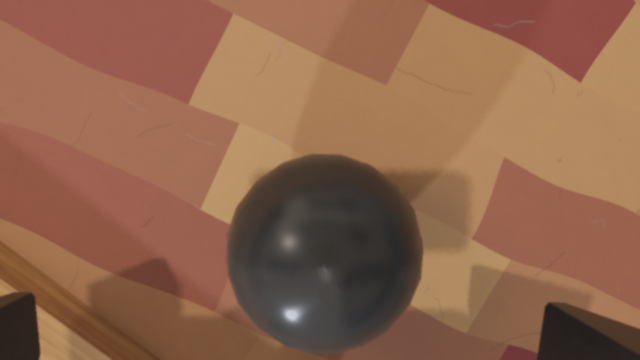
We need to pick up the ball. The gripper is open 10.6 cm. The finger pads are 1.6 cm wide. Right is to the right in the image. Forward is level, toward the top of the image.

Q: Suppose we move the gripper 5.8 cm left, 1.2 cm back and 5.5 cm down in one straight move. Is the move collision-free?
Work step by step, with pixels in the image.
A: Path of the gripper's tip: (295, 329) to (120, 278)
Height above the table: 7.2 cm to 1.8 cm
After 3.4 cm, a finger hits the ball at (405, 291).
Answer: No.

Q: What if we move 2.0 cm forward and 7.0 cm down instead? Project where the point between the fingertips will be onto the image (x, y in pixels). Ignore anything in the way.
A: (297, 172)

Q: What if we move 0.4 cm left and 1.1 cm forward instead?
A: (273, 281)

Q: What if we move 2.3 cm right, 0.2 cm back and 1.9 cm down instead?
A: (385, 296)

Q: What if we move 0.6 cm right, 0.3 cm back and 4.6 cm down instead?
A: (318, 259)

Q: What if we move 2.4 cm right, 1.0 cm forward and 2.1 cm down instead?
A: (392, 248)
